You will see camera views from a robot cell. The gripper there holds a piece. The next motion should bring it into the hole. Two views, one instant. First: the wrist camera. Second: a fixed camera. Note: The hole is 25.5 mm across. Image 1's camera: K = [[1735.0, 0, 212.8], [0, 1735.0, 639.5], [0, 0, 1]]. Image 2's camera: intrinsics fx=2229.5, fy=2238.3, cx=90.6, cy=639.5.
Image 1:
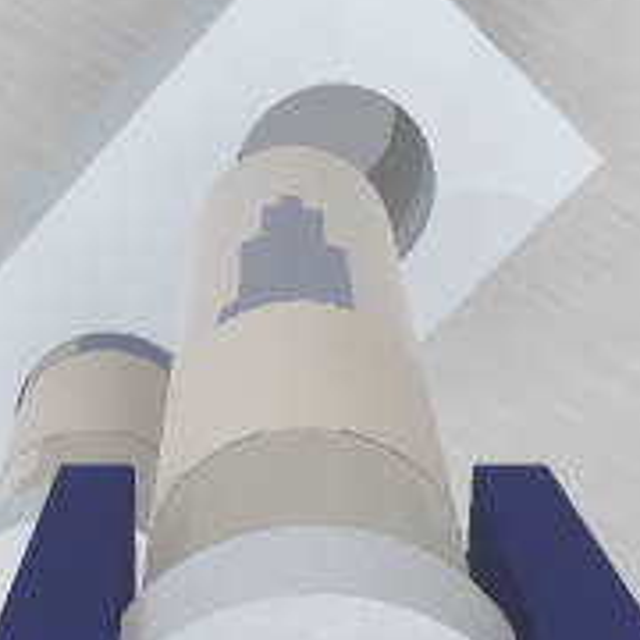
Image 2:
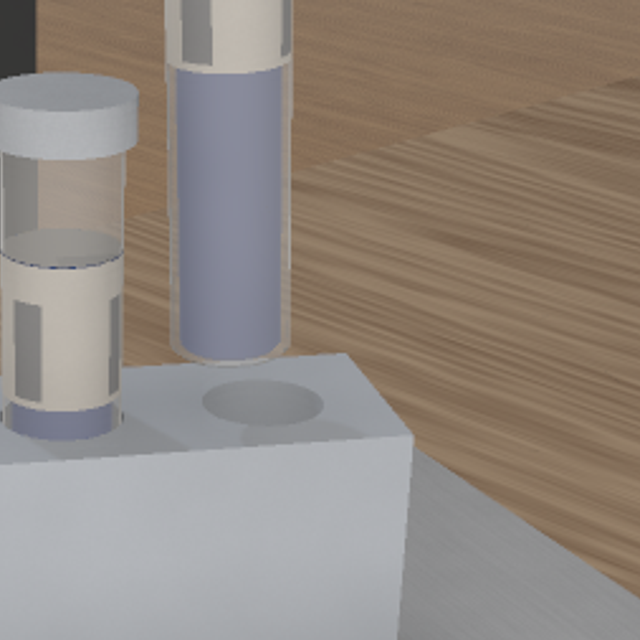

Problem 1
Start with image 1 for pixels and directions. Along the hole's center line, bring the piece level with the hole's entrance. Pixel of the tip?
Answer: (287, 222)

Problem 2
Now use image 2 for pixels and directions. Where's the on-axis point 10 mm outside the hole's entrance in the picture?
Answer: (265, 356)

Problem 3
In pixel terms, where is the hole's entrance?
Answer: (262, 402)

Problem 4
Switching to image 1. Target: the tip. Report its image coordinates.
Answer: (290, 245)

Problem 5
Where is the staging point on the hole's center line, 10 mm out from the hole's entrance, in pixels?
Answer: (339, 206)

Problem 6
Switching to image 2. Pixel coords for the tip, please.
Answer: (230, 347)

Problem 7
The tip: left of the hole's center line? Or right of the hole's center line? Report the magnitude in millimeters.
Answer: 7.2 mm left

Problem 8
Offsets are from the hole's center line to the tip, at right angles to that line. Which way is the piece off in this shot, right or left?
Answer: It's off to the left.

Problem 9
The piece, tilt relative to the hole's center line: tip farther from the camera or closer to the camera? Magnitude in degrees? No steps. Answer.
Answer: 1° farther

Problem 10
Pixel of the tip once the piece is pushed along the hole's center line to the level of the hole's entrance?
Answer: (228, 402)

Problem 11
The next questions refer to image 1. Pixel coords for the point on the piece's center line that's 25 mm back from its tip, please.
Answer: (293, 311)

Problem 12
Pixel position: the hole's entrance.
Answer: (333, 188)

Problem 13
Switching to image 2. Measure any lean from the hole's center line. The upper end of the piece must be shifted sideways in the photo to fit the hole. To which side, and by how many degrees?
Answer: Right, 2°

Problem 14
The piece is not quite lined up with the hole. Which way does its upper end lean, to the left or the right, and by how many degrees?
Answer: To the left, 2°

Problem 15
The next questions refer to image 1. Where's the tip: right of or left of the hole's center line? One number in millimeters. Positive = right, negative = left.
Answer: -5.8

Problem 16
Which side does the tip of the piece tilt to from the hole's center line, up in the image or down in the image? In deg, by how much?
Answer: 2° up
